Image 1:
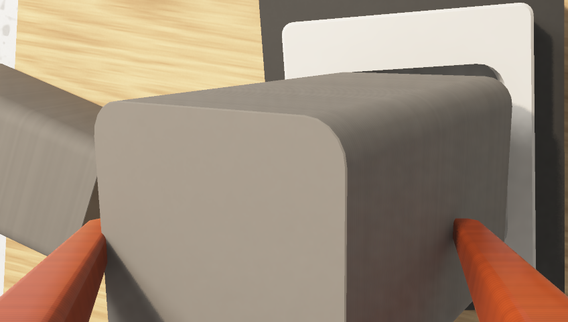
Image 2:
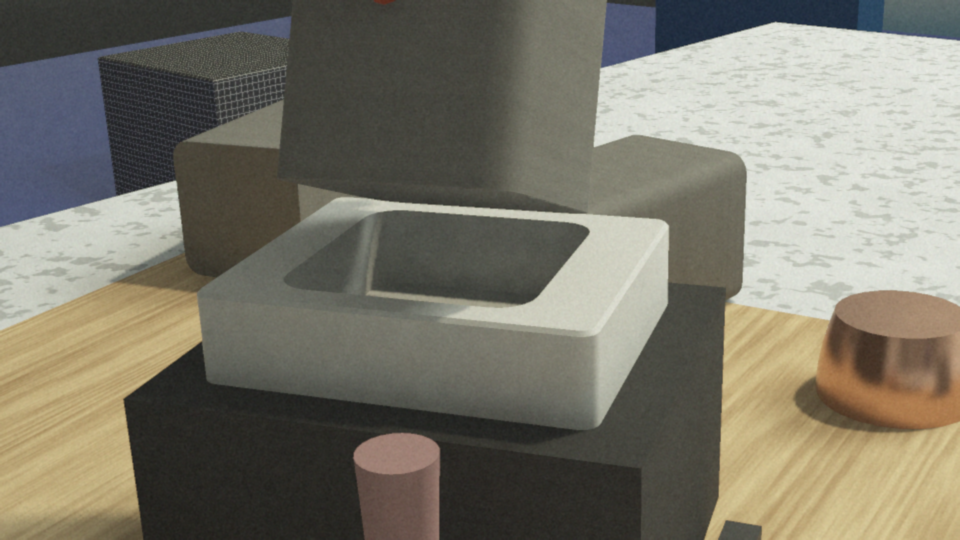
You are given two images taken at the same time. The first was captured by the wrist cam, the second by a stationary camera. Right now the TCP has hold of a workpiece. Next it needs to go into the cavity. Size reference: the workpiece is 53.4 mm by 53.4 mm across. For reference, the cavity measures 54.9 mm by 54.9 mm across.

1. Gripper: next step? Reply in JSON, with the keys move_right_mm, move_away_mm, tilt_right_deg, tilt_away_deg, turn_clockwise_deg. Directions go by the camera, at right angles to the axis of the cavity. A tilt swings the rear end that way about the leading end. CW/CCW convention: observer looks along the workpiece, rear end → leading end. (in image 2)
{"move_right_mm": 0.4, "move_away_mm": 0.3, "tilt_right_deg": -8, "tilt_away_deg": -21, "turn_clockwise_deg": -4}
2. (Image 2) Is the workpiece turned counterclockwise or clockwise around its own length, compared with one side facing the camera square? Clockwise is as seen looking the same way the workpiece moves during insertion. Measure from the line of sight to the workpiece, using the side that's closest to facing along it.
clockwise
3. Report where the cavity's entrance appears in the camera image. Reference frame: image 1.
[407, 163]
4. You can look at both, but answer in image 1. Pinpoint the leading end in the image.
[407, 173]
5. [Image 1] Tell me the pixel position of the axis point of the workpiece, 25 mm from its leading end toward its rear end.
[364, 192]
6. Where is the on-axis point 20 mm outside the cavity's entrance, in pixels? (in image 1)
[404, 177]
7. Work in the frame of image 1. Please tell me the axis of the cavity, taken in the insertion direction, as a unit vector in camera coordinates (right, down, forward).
[0.22, -0.17, 0.96]
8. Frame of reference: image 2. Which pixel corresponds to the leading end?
[438, 197]
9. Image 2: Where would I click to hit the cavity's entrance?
[443, 253]
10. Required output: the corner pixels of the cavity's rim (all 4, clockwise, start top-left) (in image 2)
[270, 286], [377, 207], [597, 224], [526, 311]
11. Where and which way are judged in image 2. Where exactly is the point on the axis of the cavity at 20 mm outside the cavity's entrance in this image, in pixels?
[438, 164]
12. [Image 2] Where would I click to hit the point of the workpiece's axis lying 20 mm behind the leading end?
[446, 103]
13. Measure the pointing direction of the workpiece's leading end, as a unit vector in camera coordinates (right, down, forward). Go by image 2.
[-0.09, 1.00, -0.01]
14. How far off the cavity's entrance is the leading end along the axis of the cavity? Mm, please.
12.8 mm
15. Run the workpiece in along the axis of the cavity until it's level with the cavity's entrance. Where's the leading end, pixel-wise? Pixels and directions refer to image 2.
[440, 254]
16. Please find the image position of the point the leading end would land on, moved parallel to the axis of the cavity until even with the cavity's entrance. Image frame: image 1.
[409, 164]
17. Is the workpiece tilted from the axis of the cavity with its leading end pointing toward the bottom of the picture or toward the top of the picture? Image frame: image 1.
up
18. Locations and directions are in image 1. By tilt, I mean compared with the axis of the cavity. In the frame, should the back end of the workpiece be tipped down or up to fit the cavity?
up
